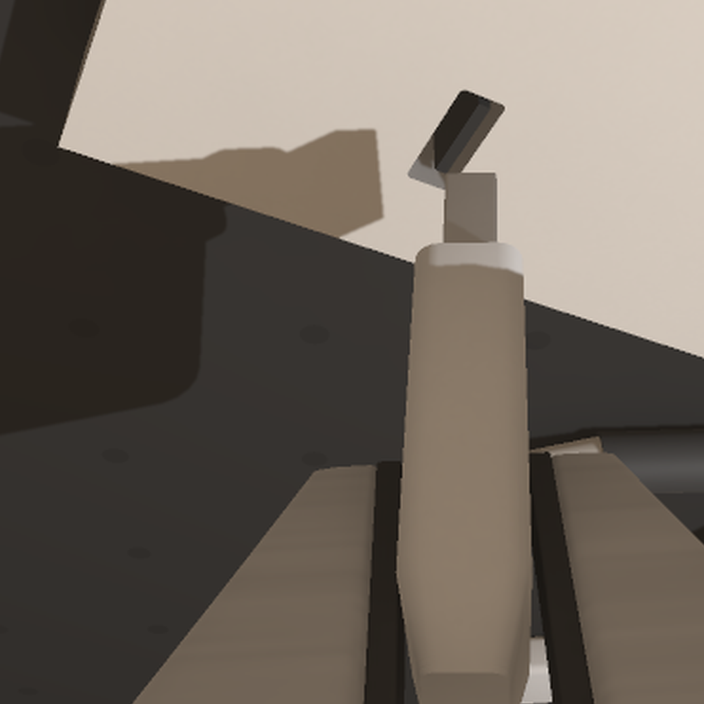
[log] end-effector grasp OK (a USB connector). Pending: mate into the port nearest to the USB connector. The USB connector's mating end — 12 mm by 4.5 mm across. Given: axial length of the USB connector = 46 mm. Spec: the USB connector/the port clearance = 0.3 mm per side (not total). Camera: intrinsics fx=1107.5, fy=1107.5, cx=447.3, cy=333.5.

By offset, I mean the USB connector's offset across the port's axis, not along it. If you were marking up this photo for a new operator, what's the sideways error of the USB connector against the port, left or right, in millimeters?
Right, 1.2 mm
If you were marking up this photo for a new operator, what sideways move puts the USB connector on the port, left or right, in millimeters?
Left, 1.2 mm
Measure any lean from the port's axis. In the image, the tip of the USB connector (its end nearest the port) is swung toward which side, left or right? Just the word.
right
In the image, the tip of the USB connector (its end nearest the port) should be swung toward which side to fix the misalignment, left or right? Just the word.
left
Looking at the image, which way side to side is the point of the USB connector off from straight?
Right
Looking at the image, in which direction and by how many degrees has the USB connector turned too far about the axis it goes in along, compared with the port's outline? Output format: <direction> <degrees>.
counterclockwise 30
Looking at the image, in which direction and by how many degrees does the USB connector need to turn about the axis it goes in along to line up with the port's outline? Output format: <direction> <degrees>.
clockwise 30
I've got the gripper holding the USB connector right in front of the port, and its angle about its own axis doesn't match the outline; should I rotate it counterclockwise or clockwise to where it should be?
Rotate it 30° clockwise.
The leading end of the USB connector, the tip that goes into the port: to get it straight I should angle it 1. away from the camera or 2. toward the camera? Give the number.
2
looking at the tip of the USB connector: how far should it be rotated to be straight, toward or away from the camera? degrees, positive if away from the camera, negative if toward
-2°
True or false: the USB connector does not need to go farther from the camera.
False
